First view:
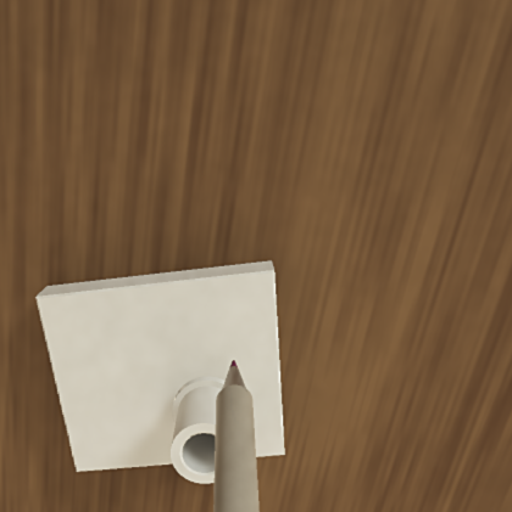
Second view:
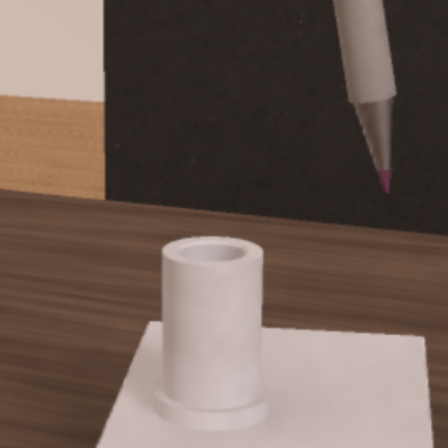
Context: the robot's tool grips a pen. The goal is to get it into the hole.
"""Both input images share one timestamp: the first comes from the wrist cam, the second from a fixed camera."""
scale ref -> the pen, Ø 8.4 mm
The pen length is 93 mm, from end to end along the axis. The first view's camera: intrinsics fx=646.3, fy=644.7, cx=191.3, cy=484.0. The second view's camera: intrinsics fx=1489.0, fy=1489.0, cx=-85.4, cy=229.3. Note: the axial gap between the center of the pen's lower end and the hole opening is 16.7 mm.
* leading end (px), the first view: x=233, y=361
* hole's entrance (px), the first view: x=204, y=454
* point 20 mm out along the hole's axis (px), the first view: x=201, y=486
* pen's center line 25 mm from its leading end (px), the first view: x=234, y=416
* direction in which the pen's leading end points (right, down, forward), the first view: [0.04, -0.64, 0.77]
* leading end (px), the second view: x=387, y=192
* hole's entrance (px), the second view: x=212, y=250
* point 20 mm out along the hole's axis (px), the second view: x=213, y=156
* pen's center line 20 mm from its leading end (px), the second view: x=371, y=89
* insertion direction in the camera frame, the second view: [0.05, 0.96, 0.28]
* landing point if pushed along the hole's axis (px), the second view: x=383, y=276
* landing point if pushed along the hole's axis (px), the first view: x=233, y=341
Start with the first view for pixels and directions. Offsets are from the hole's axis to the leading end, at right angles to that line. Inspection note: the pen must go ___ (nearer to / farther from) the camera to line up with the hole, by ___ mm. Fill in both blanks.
Farther from, 34.8 mm
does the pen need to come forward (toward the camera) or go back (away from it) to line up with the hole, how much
back, 34.8 mm
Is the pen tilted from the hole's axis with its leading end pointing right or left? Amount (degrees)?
left, 1°
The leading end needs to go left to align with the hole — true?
yes
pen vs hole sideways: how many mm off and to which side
6.9 mm, right
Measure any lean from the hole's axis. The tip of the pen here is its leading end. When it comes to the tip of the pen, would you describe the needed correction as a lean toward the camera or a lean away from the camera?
Away
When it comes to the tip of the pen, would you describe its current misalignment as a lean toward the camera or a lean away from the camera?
Toward
